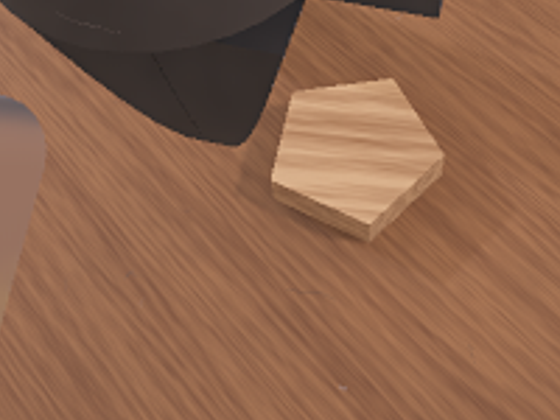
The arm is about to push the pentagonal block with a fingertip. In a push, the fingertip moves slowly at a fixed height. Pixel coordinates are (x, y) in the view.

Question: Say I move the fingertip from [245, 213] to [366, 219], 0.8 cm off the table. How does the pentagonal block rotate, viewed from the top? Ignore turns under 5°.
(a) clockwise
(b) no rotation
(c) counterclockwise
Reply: c
